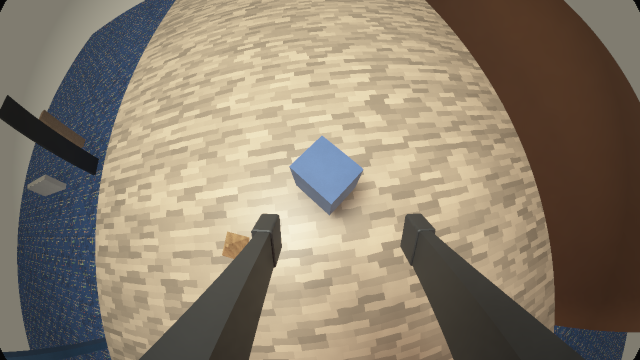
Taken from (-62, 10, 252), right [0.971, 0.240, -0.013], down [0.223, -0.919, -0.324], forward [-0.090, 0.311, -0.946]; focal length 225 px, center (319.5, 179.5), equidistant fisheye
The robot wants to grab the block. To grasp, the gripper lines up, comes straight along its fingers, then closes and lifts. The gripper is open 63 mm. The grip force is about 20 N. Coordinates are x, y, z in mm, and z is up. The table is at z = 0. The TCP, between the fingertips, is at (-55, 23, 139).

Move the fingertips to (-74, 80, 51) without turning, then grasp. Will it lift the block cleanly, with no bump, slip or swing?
No.

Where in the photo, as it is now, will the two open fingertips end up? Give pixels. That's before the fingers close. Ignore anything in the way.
(295, 177) and (361, 178)

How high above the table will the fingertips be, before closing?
51 mm
